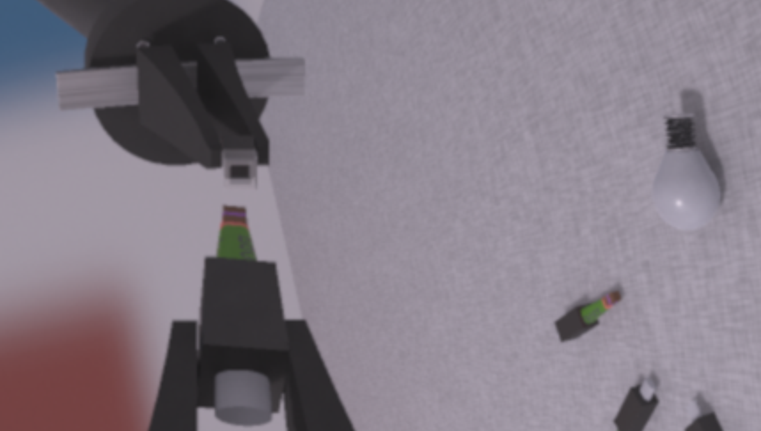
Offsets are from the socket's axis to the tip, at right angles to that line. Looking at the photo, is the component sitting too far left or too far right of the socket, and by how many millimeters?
Too far left, 3.1 mm
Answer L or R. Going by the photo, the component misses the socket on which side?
L
